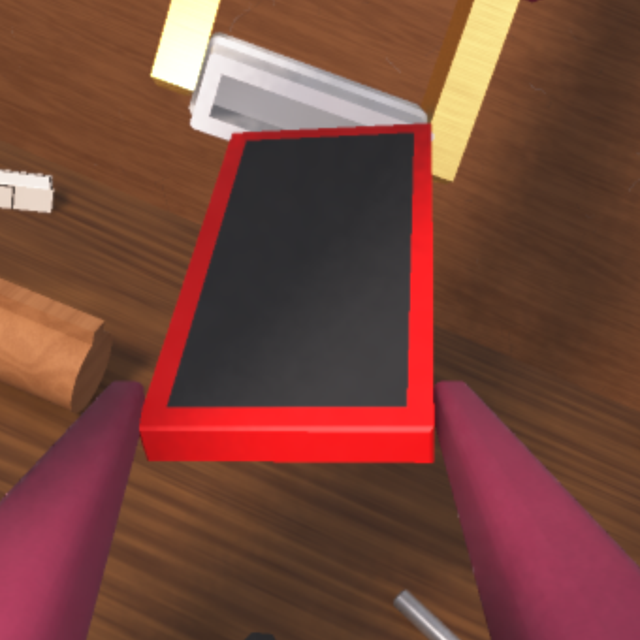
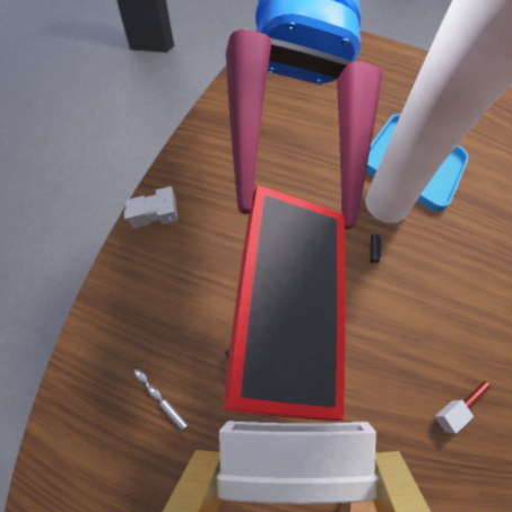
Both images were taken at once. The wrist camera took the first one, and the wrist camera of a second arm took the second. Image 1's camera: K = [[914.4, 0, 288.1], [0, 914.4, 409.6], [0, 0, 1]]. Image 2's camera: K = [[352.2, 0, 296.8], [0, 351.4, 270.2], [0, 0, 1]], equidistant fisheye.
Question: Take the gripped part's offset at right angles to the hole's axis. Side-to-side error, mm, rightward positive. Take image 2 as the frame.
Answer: -4.8 mm
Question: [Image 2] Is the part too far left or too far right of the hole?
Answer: left
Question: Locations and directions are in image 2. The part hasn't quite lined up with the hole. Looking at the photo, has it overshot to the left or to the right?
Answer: It has overshot to the left.
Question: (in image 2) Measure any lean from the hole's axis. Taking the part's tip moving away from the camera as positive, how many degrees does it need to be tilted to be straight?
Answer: 16.6°
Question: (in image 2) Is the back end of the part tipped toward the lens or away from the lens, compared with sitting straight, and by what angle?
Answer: Away from the lens, 16.6°
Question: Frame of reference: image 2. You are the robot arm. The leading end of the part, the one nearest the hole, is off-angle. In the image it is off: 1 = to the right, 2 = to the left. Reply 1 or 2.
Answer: 2
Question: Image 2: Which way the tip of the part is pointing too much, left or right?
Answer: It points too much to the left.
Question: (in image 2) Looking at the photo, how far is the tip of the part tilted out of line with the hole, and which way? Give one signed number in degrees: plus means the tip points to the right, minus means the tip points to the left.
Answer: -3.0°
